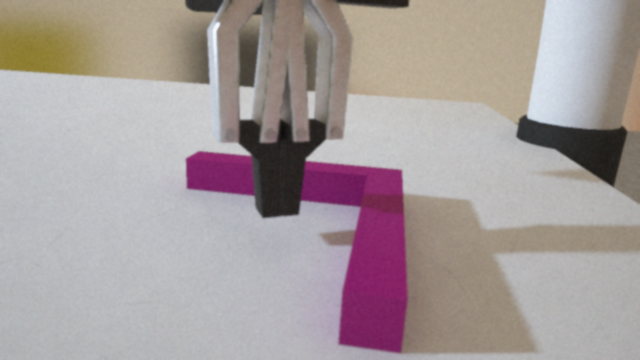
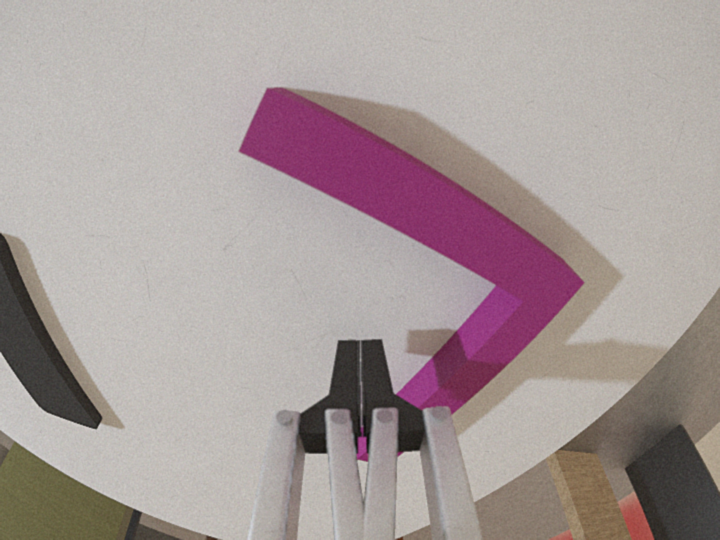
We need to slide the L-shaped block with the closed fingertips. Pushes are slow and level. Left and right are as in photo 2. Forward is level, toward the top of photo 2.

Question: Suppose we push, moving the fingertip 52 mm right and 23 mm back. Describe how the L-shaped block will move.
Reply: It slides, and turns counterclockwise by about 20° (seen from above).

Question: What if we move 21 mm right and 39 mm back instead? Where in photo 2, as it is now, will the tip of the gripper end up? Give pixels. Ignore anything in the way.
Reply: (408, 411)
